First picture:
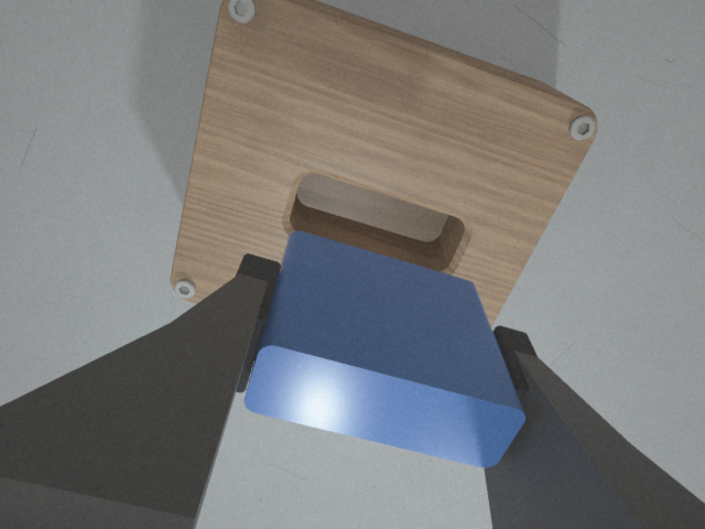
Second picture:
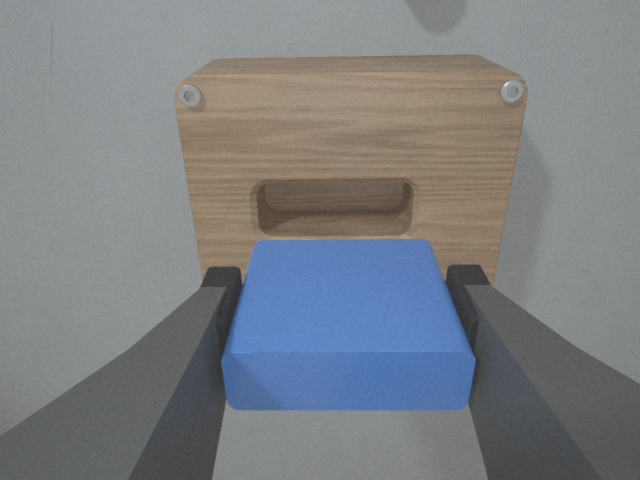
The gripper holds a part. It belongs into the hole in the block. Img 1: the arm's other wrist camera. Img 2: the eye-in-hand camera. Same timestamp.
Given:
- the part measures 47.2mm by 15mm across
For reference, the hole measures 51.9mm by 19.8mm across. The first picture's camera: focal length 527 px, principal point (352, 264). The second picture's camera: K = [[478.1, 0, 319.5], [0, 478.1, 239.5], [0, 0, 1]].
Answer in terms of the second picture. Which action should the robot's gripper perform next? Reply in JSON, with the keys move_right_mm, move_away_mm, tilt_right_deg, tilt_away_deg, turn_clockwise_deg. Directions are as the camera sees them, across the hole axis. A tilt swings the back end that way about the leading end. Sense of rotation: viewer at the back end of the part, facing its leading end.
{"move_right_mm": -1.3, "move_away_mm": 0.0, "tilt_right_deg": 0, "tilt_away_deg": 0, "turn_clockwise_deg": 0}
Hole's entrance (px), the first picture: (377, 228)
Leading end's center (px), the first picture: (377, 282)
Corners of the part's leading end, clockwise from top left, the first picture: (291, 228), (478, 283), (454, 331), (275, 281)
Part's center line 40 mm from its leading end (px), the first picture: (384, 396)
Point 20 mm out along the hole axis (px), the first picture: (380, 259)
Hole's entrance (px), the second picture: (334, 212)
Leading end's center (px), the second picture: (341, 264)
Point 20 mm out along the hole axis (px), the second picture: (335, 241)
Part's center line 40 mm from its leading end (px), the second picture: (346, 369)
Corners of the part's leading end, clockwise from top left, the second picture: (252, 240), (431, 238), (426, 286), (256, 287)
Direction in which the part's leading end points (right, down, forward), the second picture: [0.02, -0.47, 0.88]
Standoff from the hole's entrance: 33 mm
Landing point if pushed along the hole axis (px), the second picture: (338, 212)
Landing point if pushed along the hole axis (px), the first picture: (373, 226)
